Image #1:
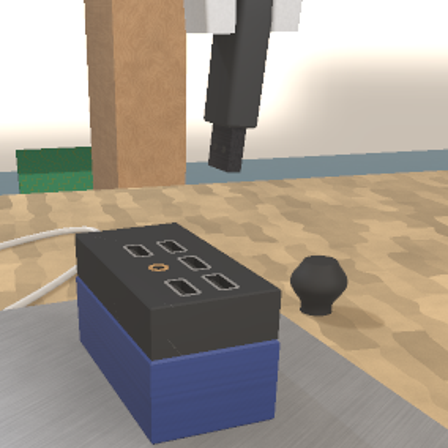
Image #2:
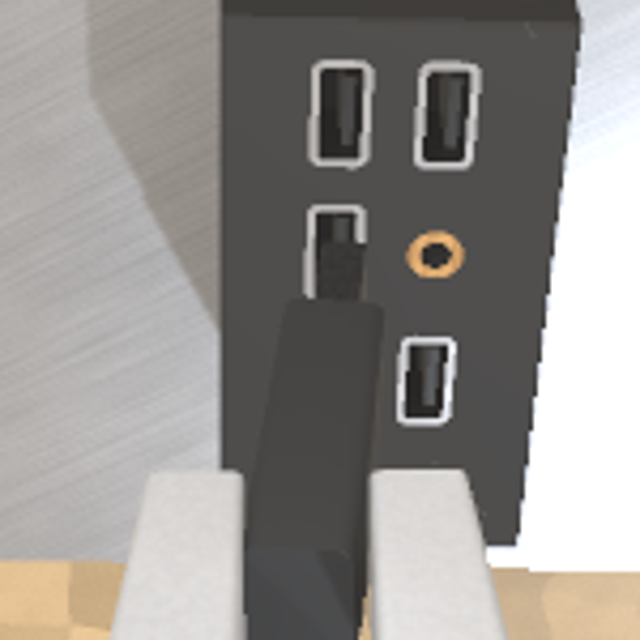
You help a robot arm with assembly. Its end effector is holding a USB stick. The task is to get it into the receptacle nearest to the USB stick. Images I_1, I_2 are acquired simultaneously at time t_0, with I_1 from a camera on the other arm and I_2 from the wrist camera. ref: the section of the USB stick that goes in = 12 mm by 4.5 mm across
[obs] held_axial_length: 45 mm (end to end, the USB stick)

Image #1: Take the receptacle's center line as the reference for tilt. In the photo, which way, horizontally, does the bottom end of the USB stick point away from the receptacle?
Left
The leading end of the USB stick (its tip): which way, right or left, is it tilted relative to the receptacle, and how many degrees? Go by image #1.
Left, 5°
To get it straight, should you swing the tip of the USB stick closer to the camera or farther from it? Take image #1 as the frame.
farther
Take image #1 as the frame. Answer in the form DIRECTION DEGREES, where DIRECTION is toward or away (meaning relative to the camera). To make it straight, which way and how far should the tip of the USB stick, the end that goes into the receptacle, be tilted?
away 3
